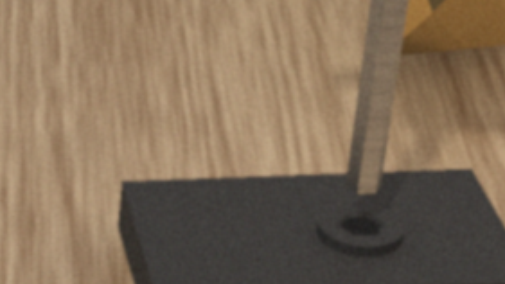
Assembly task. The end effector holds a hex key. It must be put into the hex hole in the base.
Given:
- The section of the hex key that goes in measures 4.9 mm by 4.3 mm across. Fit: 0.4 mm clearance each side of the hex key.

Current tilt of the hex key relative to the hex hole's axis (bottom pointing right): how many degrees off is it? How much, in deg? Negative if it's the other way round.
2
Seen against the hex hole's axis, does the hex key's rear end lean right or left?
Left
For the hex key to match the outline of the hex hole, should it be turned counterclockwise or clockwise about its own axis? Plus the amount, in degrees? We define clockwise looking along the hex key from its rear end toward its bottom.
2° counterclockwise
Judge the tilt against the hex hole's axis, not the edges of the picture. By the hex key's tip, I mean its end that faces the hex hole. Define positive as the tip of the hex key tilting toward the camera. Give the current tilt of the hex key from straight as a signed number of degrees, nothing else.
2
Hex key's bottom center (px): [362, 187]
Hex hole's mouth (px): [361, 223]
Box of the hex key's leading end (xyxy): [345, 180, 380, 195]
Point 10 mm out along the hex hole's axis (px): [372, 162]
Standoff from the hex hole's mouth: 6 mm
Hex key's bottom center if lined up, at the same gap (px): [368, 185]
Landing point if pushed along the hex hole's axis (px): [355, 226]
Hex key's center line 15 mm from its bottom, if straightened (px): [380, 91]
